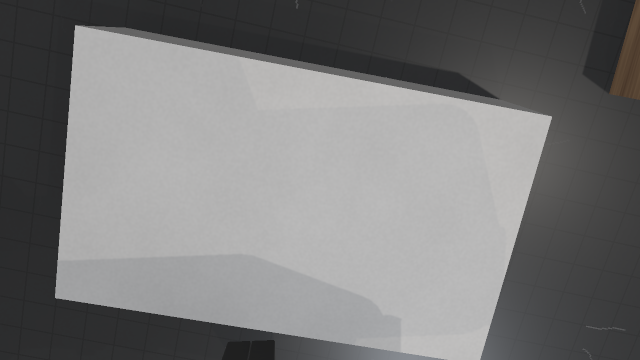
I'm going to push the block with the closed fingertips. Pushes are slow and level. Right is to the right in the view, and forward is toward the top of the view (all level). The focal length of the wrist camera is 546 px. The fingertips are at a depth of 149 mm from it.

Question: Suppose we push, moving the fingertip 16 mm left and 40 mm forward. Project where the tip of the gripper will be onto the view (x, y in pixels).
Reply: (183, 218)

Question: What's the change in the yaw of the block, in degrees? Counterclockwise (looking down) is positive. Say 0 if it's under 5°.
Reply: -22
